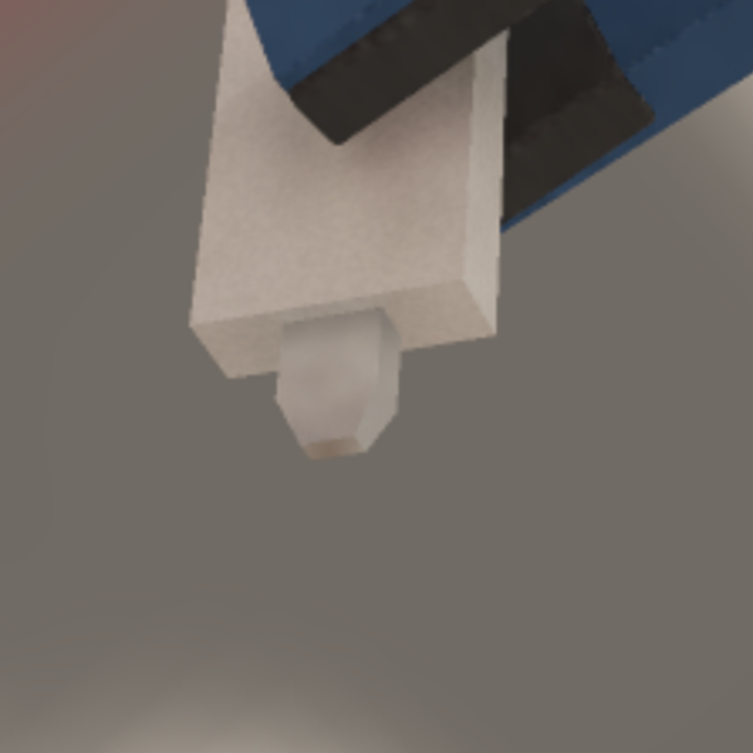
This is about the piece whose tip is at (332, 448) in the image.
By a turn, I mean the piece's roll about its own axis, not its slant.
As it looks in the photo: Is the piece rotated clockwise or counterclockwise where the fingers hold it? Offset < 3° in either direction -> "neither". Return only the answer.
Clockwise
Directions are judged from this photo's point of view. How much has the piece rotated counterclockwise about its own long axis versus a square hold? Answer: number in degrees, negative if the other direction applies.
-11.8
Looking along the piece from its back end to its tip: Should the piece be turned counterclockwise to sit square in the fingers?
No
